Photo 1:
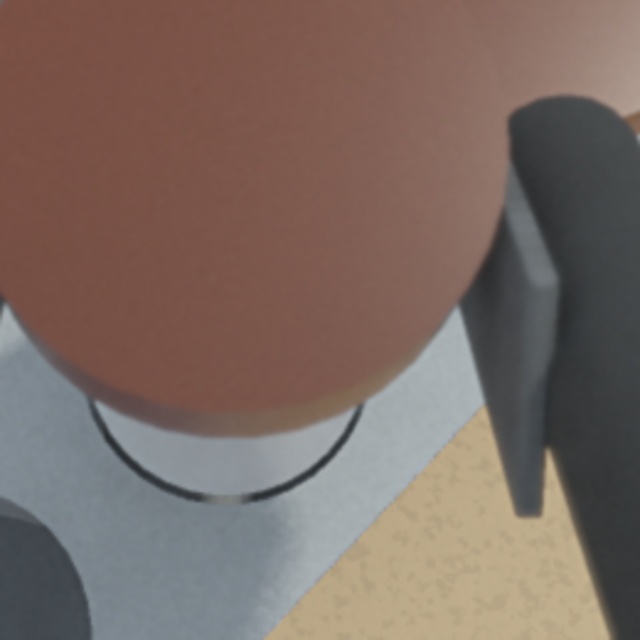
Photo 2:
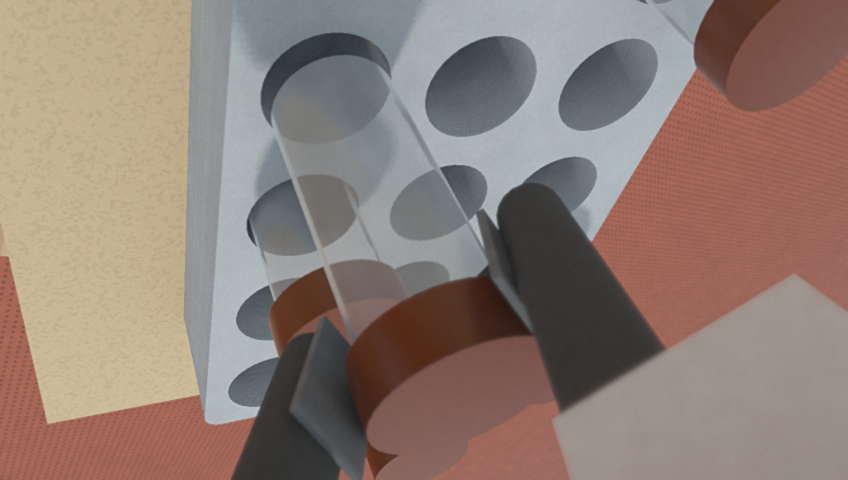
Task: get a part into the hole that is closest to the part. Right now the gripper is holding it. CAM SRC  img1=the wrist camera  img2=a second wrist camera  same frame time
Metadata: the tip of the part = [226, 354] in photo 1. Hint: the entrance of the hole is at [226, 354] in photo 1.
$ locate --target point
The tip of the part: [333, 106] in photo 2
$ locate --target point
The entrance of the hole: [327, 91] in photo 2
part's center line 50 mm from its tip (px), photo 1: [229, 236]
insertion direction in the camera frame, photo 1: [0.00, 0.34, 0.94]
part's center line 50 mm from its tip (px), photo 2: [410, 275]
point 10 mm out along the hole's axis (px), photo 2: [340, 119]
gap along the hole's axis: 6.6 mm
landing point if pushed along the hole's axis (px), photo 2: [324, 89]
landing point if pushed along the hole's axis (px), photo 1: [226, 365]

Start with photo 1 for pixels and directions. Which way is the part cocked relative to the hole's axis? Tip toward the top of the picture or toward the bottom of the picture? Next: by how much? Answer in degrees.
0 degrees

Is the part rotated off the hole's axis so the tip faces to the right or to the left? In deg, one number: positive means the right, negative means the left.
0

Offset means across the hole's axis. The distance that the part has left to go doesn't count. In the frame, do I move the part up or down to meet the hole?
up

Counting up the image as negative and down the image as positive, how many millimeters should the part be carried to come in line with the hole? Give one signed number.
-1.1 mm
